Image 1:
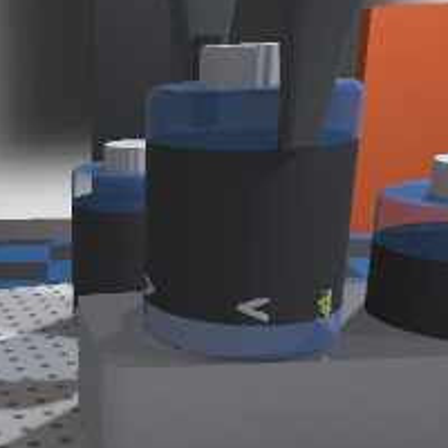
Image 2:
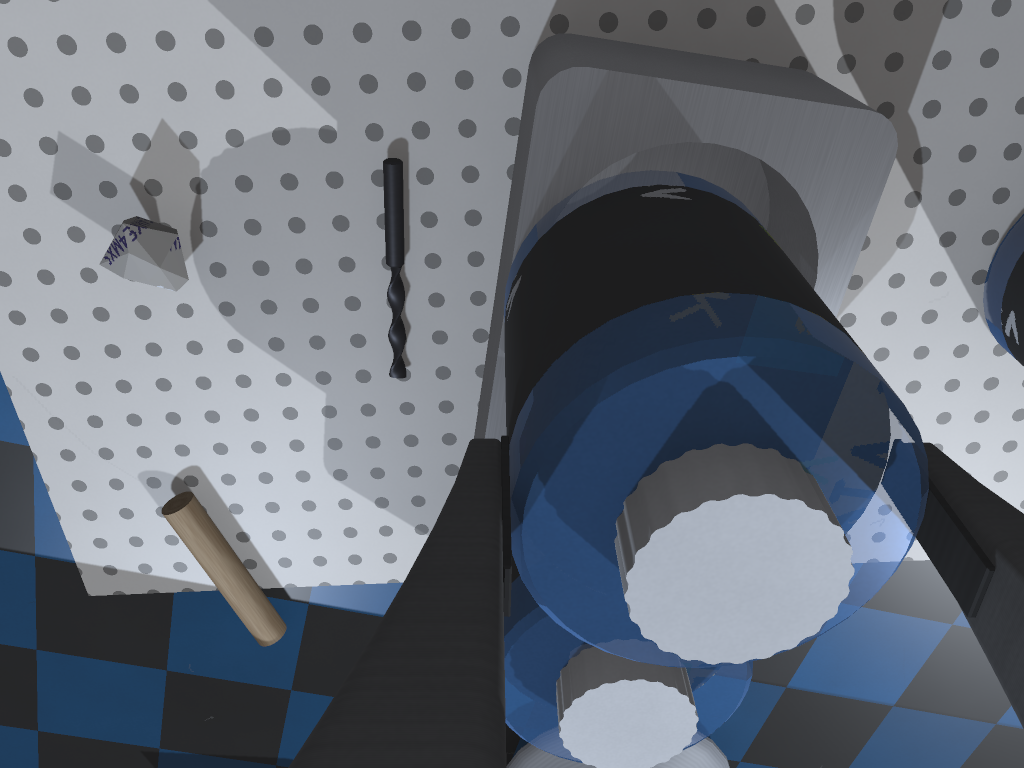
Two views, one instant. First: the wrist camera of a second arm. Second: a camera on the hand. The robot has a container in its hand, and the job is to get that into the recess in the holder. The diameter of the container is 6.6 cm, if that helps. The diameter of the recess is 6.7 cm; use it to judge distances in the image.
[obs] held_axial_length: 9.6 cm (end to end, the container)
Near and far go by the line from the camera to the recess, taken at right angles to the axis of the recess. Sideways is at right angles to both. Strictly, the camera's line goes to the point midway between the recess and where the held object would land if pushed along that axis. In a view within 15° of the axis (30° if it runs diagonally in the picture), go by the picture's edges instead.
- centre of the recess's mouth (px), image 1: [212, 322]
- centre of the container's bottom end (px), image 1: [236, 328]
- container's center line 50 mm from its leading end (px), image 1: [245, 189]
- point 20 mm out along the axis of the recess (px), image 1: [215, 270]
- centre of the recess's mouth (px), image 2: [677, 282]
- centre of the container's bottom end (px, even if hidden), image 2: [640, 302]
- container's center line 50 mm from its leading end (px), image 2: [678, 413]
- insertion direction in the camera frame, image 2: [-0.02, -0.50, 0.86]
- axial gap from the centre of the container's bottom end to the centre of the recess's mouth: 0 mm
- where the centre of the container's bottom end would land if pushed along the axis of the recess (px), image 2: [640, 302]
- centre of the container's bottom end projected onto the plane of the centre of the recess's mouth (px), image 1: [236, 329]
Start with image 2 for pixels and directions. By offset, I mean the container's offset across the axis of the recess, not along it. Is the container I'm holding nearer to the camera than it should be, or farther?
It's farther than it should be.
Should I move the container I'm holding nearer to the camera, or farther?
I should move it nearer.
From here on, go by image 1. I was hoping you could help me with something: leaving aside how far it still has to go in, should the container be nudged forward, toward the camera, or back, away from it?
back
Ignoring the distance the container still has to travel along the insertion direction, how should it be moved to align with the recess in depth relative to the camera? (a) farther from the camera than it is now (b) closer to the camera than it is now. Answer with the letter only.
a
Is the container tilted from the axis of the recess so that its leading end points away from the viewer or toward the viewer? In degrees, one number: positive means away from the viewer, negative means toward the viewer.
0
